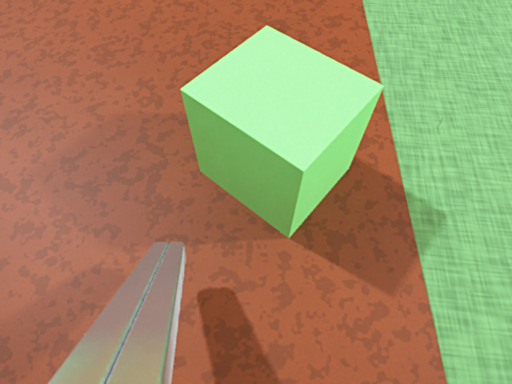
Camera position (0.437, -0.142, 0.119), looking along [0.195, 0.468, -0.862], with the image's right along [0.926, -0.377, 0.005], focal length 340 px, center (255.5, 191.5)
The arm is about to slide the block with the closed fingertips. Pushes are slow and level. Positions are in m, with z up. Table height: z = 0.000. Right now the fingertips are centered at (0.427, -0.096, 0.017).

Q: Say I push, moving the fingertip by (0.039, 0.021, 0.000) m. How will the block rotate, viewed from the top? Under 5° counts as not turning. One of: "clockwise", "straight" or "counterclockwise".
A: straight

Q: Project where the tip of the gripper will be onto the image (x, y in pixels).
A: (260, 160)
